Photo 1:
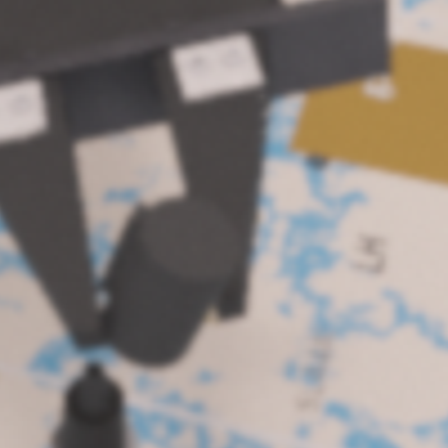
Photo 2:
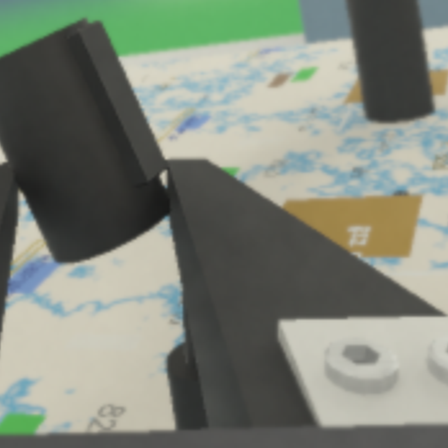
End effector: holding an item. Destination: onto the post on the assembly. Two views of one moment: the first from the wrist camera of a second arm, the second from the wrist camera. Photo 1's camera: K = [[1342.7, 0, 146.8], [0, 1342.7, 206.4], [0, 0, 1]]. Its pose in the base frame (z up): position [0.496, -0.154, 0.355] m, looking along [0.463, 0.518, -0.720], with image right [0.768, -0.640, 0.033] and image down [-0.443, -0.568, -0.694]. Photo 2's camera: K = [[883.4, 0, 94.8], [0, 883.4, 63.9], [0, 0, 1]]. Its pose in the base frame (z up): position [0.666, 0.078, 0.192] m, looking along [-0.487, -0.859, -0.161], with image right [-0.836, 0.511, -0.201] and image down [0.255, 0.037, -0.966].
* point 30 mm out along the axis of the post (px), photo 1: (95, 270)
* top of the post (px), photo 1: (94, 368)
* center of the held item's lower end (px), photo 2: (113, 232)
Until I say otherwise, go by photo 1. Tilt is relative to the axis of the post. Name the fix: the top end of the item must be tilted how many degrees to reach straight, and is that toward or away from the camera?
4 degrees away from the camera
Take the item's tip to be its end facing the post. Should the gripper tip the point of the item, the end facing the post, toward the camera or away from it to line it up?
Toward the camera
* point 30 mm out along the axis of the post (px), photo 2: (157, 95)
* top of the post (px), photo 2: (196, 290)
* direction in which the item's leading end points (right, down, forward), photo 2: [0.42, 0.91, 0.05]
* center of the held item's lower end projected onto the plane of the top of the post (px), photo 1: (144, 363)
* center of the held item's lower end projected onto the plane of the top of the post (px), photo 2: (128, 303)
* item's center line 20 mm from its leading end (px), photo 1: (175, 269)
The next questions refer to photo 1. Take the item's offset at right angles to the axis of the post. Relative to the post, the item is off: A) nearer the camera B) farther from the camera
B
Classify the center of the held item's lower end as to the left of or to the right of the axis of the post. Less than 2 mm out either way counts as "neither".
right
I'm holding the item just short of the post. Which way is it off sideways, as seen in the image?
Right.
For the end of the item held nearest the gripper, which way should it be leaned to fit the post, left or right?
left
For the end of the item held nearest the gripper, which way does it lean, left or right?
right
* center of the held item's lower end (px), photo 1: (146, 328)
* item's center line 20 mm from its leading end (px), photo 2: (55, 108)
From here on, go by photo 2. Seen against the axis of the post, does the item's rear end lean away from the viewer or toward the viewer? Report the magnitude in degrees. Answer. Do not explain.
6° away
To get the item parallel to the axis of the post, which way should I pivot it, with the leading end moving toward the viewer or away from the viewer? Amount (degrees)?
6° away
